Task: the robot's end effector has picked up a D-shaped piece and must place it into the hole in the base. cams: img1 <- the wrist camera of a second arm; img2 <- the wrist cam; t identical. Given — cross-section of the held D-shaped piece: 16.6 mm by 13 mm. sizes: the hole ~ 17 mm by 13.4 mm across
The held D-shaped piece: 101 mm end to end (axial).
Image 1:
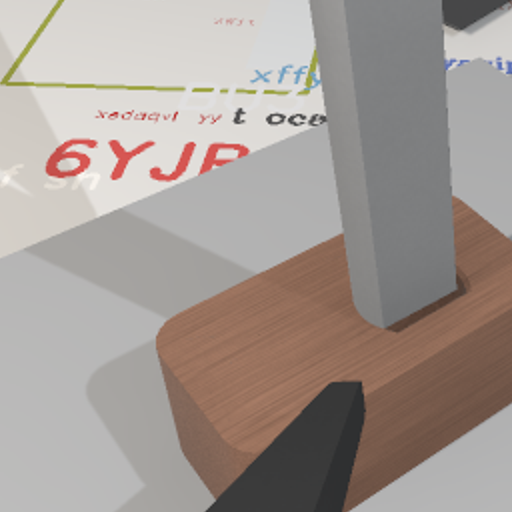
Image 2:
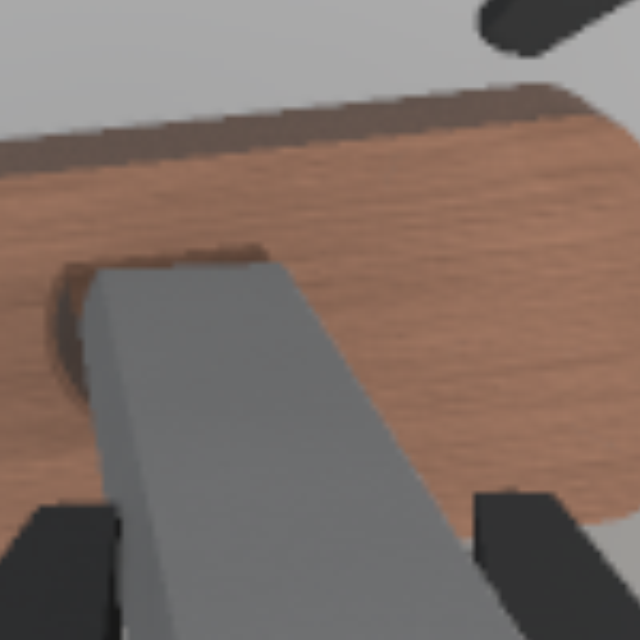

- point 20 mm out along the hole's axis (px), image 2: (167, 385)
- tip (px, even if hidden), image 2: (191, 327)
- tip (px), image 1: (405, 293)

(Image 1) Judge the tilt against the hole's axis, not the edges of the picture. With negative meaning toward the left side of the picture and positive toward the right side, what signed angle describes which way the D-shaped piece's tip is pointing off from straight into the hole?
+3°

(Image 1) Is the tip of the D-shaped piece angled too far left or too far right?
Too far right
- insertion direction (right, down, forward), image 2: [0.04, -0.04, 1.00]
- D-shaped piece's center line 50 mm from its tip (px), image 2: (252, 491)

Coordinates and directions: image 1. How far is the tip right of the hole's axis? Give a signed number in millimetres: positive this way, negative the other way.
-1.4
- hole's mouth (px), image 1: (413, 291)
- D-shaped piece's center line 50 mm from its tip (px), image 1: (378, 28)
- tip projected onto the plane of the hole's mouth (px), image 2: (191, 325)

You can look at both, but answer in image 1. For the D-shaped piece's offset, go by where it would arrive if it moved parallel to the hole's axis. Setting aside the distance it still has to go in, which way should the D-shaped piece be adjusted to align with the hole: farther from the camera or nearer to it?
Farther

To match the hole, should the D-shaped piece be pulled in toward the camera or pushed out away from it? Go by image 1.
Pushed out
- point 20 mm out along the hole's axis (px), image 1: (412, 196)

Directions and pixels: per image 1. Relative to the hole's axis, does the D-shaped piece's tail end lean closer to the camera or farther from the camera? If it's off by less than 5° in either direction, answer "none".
none

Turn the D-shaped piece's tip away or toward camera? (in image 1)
toward
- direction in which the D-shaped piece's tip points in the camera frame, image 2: [-0.02, -0.04, 1.00]
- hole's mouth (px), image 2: (168, 328)
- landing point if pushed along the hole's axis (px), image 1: (405, 296)

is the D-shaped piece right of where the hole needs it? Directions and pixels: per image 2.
yes

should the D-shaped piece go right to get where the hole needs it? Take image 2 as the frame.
no
